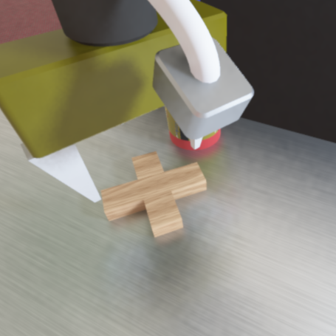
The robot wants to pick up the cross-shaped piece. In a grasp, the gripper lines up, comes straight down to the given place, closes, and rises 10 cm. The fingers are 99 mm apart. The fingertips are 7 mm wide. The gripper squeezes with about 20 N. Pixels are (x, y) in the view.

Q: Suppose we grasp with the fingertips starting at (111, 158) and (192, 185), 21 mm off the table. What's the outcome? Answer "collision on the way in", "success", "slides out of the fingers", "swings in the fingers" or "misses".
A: misses
